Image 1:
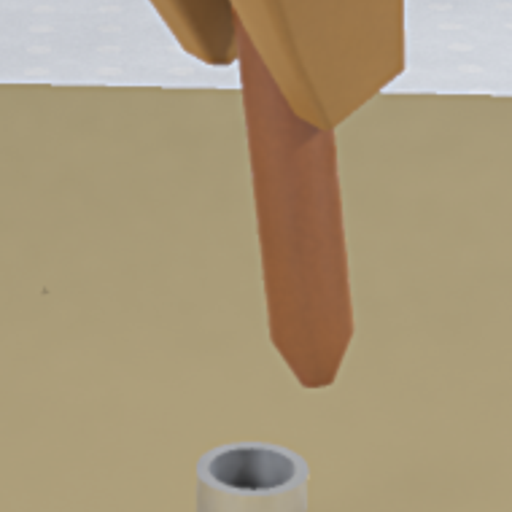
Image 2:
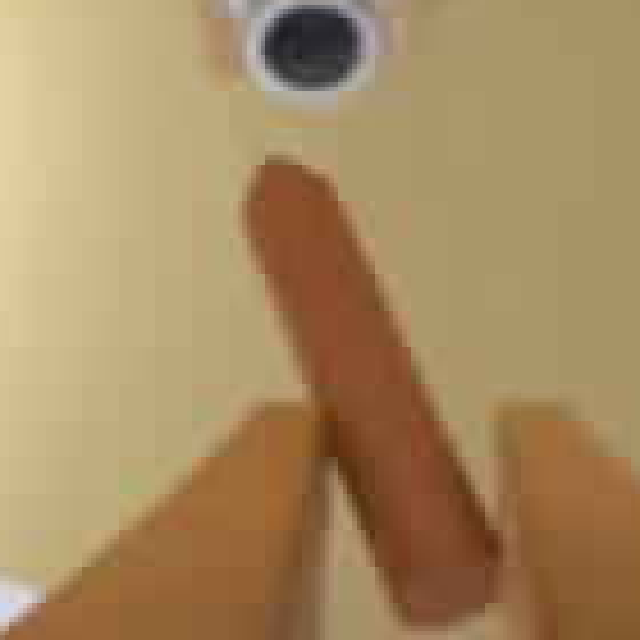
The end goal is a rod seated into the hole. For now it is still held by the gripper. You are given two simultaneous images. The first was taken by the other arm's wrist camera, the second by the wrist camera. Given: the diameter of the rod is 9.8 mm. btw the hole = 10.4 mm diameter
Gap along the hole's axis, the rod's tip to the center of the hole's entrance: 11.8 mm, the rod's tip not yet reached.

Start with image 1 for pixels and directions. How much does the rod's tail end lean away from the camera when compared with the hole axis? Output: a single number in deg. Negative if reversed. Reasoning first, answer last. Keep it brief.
If it were straight, the rod would be seen about 64° from end-on
It's seen about 74° from end-on
Its tail end leans 74 - 64 = 10° further from the camera, so its tip points nearer to the camera
Final answer: +10
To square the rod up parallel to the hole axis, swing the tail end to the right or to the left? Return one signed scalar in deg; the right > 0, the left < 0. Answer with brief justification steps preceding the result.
Tip at (317, 382)
30 mm back along its center line: (289, 125)
If it were straight, that would be at (329, 136)
The difference has a component of 40.0 px to the left
At about 9.07 px/mm, that's 40.0 / 9.07 = 4.4 mm
Its tail end leans asin(4.4 / 30) = 8° that way, so its tip points to the right
Final answer: +8
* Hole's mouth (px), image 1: (252, 468)
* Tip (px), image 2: (273, 171)
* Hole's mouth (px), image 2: (312, 48)
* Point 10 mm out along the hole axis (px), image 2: (318, 111)
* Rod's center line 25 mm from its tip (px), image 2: (349, 351)
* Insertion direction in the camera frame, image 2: [-0.10, -0.79, 0.60]
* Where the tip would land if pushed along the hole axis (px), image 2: (269, 96)
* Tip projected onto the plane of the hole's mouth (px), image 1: (313, 471)
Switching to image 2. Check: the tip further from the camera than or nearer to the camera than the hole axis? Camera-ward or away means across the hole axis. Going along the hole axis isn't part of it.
Further
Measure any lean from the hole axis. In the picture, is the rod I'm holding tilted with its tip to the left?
Yes
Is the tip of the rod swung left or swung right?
It's swung left.
